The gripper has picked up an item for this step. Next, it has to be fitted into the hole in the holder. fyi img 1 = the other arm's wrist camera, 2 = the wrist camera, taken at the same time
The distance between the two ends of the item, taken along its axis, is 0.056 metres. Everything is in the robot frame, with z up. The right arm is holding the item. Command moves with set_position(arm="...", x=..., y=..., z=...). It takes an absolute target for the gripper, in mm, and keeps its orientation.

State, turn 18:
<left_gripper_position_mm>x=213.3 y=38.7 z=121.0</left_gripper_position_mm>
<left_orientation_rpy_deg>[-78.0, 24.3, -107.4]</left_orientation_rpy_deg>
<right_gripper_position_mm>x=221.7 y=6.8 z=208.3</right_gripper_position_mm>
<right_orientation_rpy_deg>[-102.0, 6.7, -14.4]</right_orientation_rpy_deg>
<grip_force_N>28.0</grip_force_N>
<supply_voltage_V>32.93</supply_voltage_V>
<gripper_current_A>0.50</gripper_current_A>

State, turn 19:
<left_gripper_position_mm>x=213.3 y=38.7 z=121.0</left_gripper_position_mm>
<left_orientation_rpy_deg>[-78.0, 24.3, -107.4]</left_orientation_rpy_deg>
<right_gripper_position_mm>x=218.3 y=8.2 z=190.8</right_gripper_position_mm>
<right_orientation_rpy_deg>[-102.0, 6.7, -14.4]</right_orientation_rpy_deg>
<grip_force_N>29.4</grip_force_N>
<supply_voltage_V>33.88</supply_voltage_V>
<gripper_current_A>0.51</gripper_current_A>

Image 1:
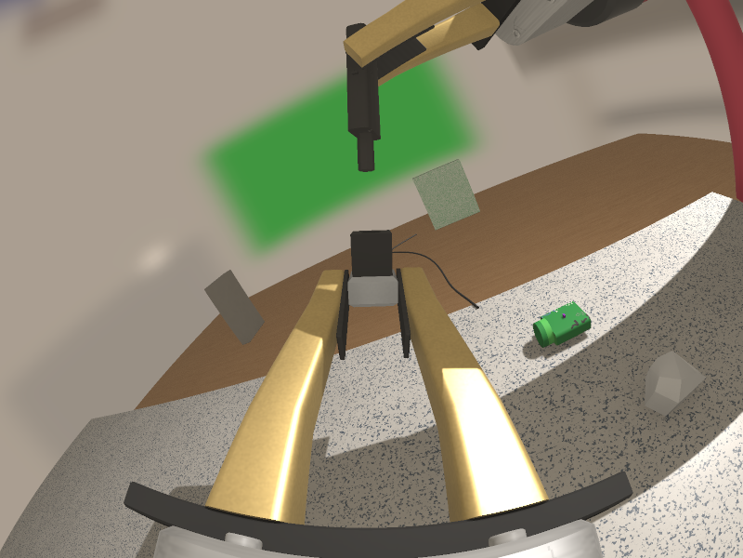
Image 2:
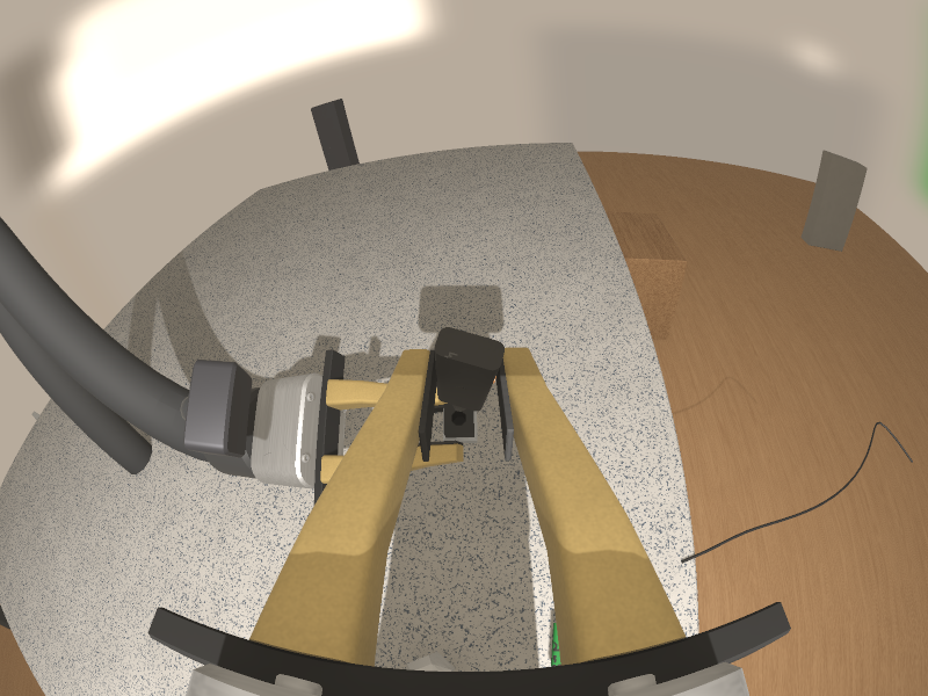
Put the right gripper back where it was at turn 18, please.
set_position(arm="right", x=221.7, y=6.8, z=208.3)
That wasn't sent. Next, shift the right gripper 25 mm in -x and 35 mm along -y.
set_position(arm="right", x=193.3, y=-26.8, z=190.8)
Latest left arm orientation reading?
[-78.0, 24.3, -107.4]
